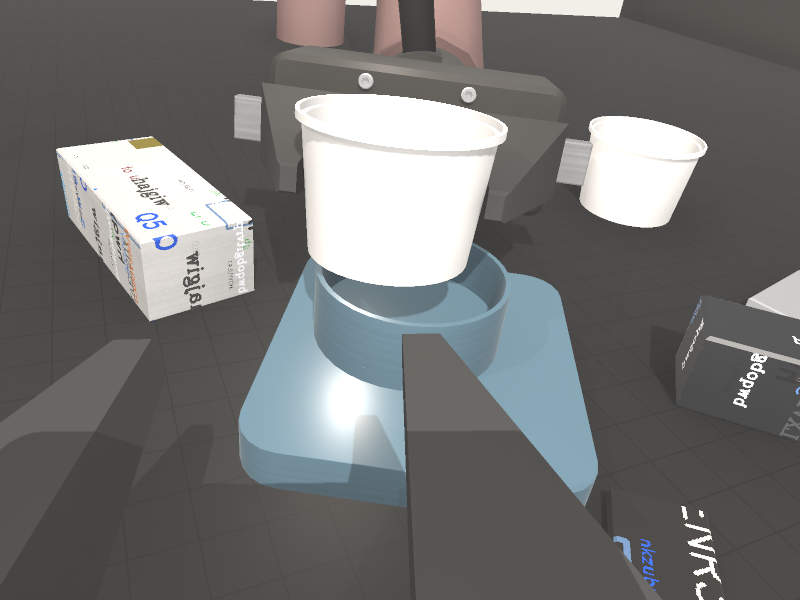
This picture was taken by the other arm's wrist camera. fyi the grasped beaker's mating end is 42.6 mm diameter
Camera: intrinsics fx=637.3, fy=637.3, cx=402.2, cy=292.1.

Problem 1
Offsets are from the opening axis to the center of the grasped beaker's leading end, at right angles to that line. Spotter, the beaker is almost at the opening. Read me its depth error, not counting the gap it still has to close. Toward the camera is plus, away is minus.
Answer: -2.4 mm
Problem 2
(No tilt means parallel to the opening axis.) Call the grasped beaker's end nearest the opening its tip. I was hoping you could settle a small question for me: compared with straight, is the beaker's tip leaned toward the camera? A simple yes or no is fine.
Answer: Yes
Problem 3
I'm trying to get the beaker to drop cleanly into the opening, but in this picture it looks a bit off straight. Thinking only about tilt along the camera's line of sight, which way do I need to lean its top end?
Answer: Toward the camera
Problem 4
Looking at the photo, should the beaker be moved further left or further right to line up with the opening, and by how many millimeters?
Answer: Further right, 7.6 mm
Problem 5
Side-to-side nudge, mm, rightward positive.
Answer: 7.6 mm
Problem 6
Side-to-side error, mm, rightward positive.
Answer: -7.6 mm
